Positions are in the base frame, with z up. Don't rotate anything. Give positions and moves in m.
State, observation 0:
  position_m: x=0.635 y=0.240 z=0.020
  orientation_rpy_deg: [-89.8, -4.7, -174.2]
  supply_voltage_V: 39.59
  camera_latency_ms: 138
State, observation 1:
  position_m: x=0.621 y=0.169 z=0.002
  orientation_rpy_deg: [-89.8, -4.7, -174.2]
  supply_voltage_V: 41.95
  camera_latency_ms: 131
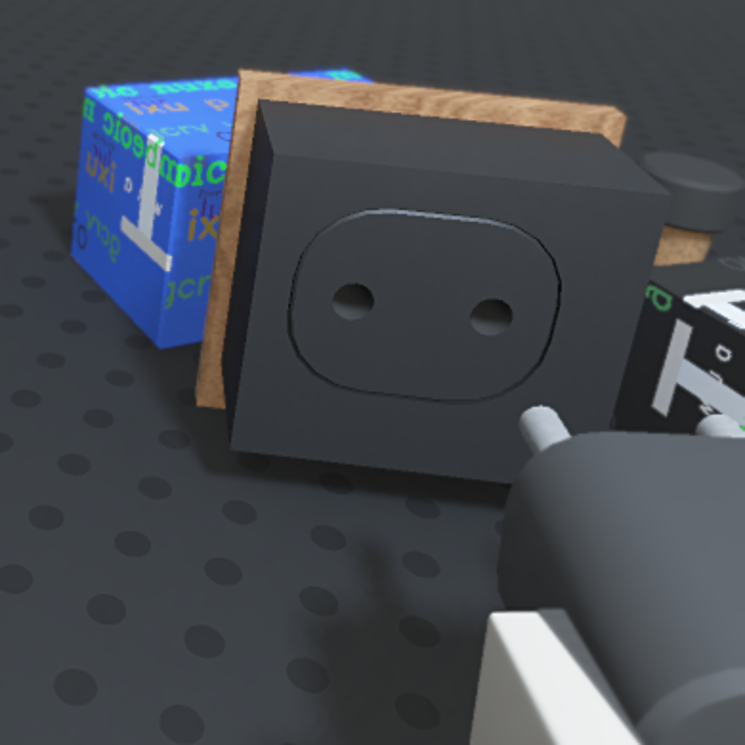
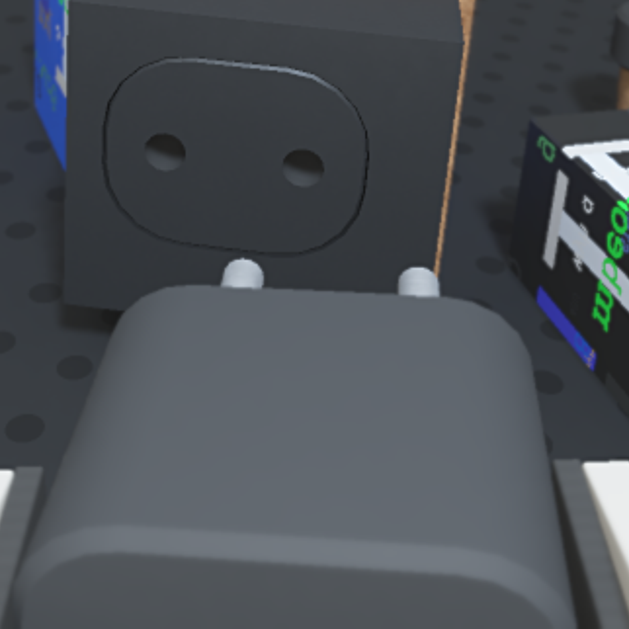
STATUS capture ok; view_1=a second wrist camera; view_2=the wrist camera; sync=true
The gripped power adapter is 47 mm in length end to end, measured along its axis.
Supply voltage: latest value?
41.95 V
